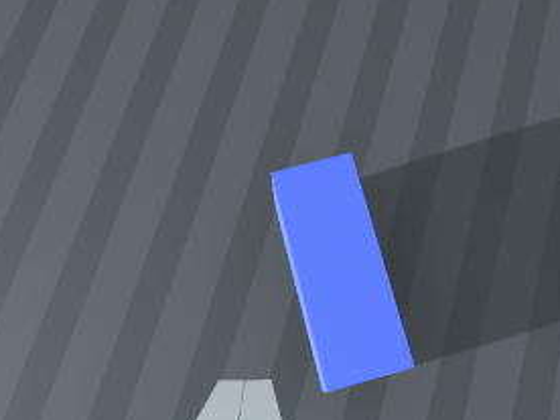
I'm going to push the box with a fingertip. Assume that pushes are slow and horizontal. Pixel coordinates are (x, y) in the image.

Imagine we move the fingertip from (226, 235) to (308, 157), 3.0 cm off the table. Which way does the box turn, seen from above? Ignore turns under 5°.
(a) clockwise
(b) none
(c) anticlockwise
a
